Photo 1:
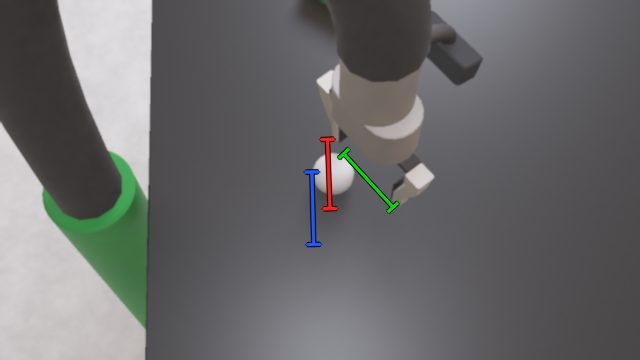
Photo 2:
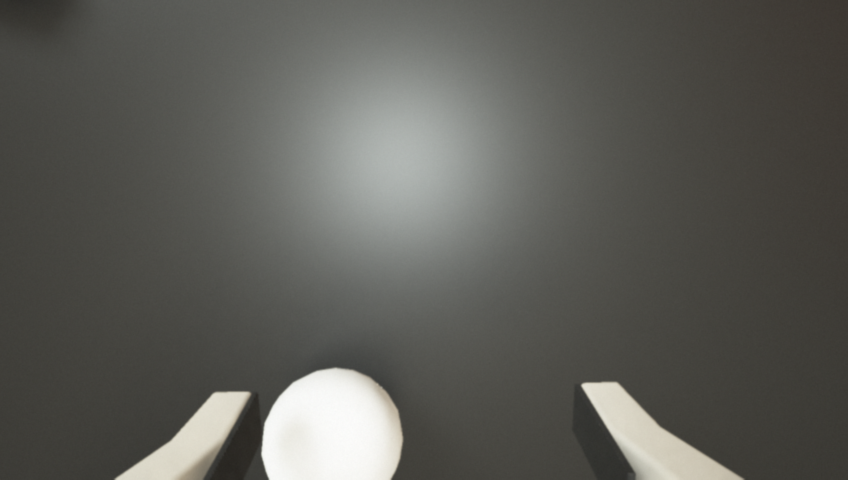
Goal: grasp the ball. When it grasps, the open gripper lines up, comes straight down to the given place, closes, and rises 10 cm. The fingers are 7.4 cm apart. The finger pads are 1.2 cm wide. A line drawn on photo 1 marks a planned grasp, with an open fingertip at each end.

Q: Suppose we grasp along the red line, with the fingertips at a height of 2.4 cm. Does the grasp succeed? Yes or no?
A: Yes
